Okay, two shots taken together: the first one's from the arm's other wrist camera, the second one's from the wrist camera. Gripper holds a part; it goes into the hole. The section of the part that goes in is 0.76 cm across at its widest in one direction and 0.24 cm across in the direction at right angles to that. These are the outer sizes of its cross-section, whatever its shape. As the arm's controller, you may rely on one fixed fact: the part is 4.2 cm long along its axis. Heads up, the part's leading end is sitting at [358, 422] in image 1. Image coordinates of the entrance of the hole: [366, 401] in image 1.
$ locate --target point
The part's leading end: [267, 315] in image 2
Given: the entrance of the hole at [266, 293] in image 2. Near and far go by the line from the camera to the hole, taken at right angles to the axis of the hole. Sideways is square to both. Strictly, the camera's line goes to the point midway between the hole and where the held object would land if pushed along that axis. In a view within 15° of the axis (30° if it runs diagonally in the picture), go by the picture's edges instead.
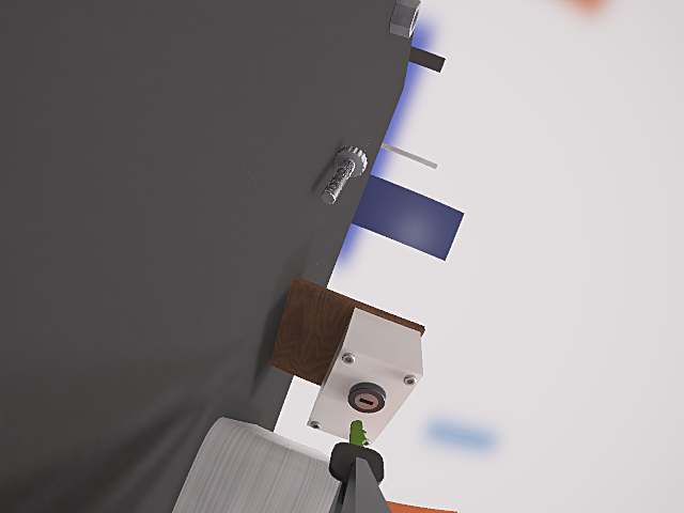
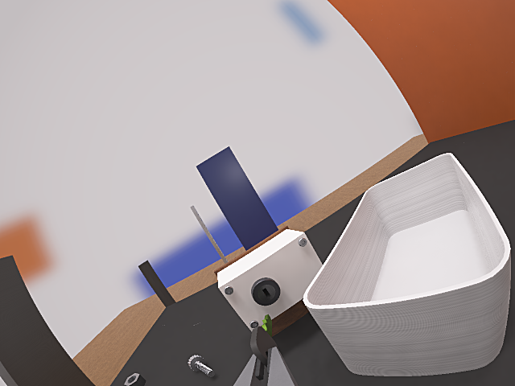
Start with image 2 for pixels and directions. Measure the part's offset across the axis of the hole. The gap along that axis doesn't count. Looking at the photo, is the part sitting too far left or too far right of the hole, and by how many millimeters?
Too far left, 8 mm
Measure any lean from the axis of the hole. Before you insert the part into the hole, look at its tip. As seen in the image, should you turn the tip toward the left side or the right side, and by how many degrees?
The left side, 17 degrees
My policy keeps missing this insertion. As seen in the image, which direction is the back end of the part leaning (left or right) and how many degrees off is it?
Left, 17 degrees
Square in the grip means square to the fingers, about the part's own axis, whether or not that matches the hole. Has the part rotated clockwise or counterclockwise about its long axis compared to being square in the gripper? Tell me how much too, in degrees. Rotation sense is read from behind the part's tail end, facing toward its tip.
counterclockwise, 6°
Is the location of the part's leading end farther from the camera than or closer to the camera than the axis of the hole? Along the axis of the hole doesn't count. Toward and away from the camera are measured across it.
farther
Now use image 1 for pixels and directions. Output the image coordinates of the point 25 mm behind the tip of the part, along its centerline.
[357, 454]
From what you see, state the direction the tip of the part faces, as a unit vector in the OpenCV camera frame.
[0.05, -0.05, 1.00]
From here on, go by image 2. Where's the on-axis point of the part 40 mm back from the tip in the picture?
[264, 358]
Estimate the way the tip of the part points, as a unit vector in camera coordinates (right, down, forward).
[0.05, -0.05, 1.00]
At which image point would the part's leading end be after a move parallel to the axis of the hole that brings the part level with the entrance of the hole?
[260, 303]
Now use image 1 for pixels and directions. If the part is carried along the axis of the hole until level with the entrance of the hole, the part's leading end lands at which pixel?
[364, 390]
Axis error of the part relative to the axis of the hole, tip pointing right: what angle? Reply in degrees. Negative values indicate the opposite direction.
-5
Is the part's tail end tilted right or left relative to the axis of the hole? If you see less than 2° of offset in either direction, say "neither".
right
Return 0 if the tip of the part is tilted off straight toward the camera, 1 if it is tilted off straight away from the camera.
1
